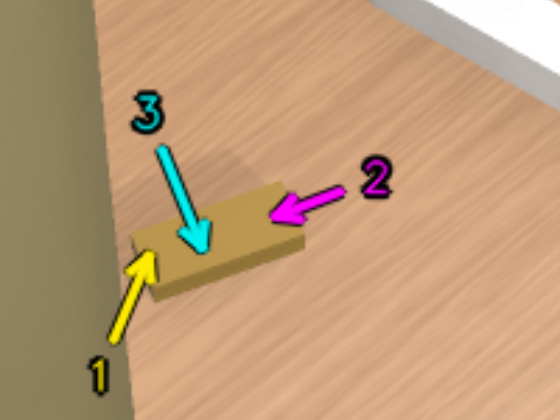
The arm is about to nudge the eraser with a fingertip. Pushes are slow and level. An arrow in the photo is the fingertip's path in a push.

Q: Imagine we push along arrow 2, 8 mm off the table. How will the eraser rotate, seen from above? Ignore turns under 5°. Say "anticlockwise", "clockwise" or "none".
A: none
